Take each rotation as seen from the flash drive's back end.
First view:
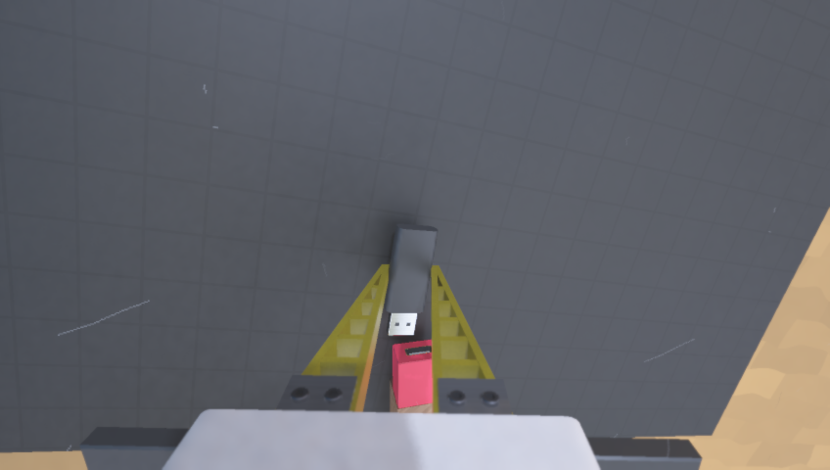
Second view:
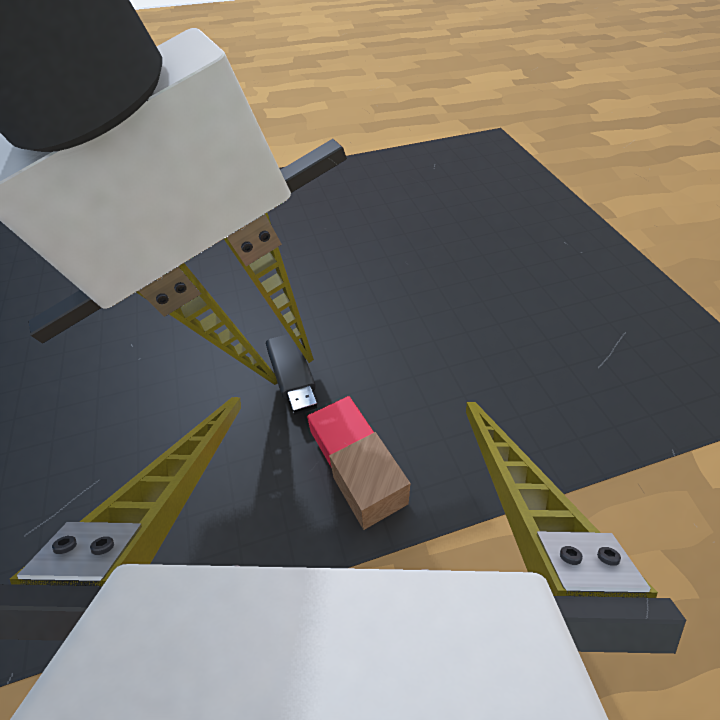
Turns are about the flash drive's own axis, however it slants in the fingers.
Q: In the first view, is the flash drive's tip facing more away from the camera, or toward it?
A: Away

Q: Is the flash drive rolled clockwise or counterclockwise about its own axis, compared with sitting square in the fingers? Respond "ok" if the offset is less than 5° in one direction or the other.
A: Counterclockwise
